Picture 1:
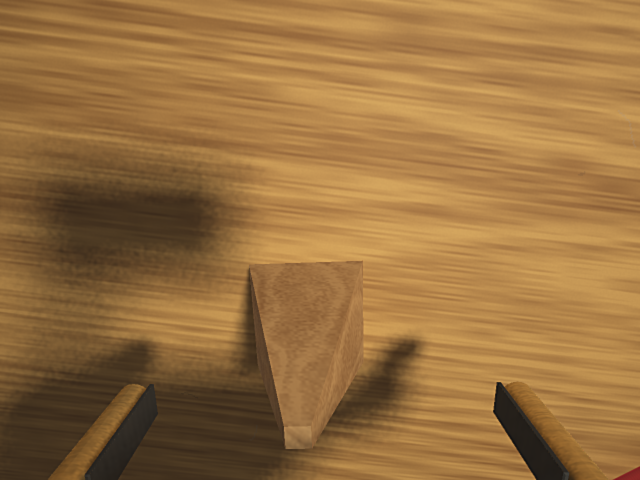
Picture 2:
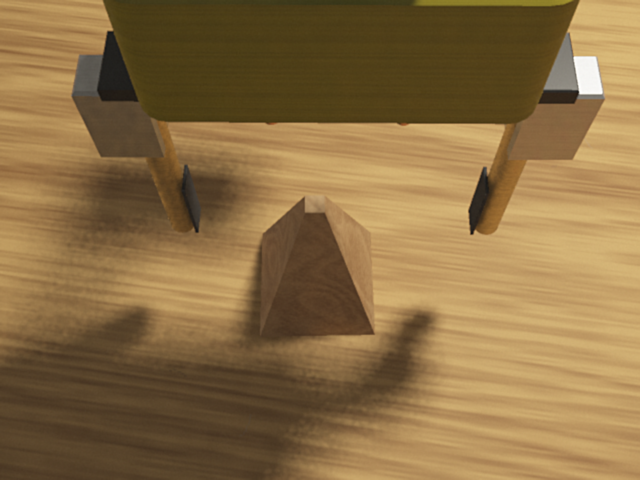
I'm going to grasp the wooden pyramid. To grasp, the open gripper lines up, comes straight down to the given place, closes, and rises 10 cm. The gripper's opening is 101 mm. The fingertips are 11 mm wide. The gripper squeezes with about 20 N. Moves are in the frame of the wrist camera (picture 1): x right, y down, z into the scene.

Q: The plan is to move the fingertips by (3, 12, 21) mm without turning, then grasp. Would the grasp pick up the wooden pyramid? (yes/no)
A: no

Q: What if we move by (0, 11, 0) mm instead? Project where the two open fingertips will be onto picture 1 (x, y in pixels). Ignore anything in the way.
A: (155, 436) and (493, 435)

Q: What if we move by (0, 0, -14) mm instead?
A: (133, 419) and (519, 417)

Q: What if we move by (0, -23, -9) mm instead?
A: (142, 330) and (509, 327)

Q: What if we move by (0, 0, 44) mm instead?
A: (202, 353) and (444, 351)

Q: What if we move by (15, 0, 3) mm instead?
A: (208, 394) and (538, 392)

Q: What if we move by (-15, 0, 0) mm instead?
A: (106, 398) and (444, 396)
